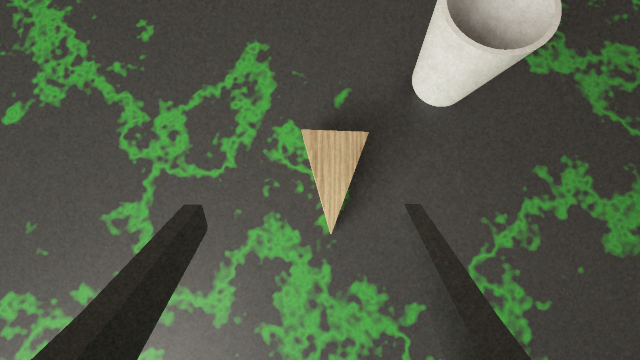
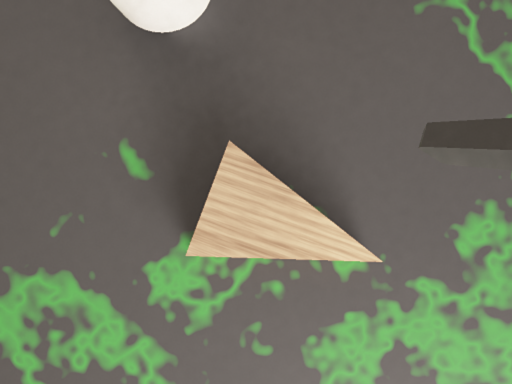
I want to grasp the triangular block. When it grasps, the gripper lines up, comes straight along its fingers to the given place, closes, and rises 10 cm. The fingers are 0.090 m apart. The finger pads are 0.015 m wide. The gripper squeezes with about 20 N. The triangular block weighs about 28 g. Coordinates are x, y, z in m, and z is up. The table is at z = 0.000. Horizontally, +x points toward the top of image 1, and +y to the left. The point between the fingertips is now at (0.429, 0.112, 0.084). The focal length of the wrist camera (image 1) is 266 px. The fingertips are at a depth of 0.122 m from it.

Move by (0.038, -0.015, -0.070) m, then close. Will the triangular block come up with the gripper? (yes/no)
yes

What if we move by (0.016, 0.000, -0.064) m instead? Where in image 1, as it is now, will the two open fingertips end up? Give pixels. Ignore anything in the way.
(246, 198) and (373, 198)

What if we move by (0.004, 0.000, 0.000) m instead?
(205, 208) and (400, 207)

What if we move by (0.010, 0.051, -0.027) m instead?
(137, 201) and (295, 200)

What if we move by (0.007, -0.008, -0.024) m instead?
(239, 205) and (402, 204)

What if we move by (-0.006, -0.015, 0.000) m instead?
(236, 230) and (435, 230)

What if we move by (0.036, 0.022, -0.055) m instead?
(212, 167) and (342, 166)

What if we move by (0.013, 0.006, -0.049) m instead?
(230, 199) and (369, 198)
